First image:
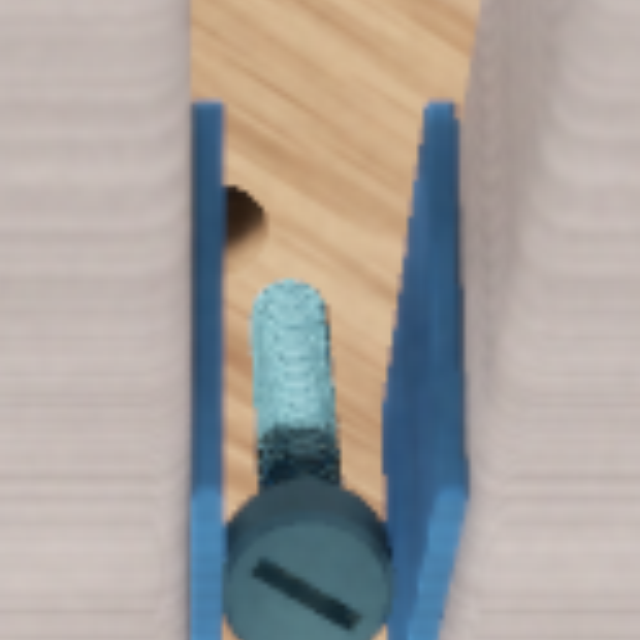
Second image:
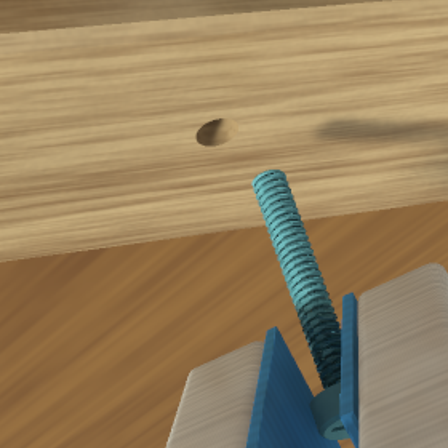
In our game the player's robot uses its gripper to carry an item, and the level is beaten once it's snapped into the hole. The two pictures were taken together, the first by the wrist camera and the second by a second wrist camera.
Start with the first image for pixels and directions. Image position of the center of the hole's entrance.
(220, 230)

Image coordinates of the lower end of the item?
(289, 313)

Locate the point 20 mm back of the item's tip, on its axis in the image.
(300, 487)

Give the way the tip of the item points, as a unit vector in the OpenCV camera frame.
[0.00, -0.47, 0.88]

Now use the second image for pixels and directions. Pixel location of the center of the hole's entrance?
(217, 132)

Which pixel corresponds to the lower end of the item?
(268, 178)

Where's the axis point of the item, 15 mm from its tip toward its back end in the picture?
(309, 293)

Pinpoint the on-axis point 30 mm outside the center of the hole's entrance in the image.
(293, 362)

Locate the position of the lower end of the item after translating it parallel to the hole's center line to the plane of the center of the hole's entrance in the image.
(250, 126)

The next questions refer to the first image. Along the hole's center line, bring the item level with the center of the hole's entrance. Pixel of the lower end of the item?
(285, 262)

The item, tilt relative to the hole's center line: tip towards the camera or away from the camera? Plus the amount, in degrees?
Towards, 2°

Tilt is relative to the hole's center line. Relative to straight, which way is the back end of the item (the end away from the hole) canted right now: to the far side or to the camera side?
Far side

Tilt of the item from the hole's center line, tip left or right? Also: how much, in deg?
0°

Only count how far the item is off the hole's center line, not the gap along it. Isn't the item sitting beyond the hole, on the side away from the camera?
Yes
